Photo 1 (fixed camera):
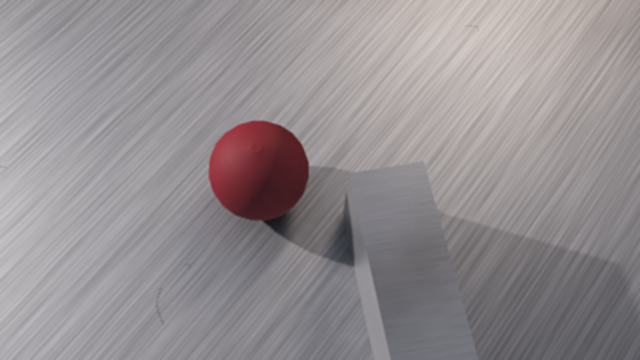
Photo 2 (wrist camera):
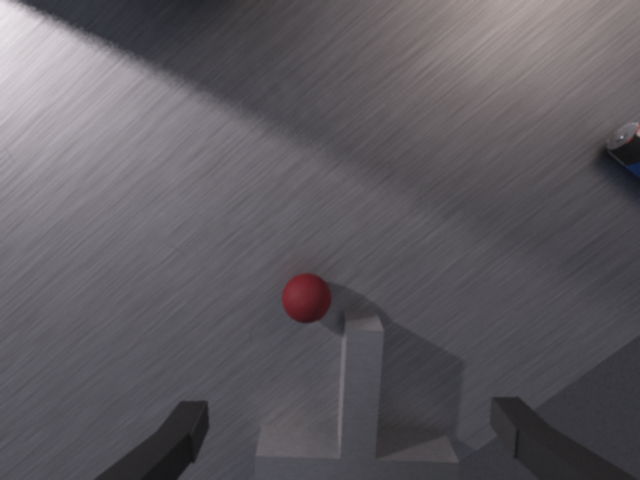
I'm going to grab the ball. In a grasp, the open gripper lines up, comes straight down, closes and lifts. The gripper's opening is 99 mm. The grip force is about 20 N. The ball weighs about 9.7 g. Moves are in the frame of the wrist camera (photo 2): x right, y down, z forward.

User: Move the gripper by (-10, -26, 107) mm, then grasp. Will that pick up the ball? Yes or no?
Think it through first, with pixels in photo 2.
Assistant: Open fingertips: (237, 299) and (401, 297)
Their height above the table: 28 mm
Way in: clear.
The fingers overlap it by 4 mm from their tips.
They meet a corner or a slope.
That's too steep for friction to hold.
Answer: No
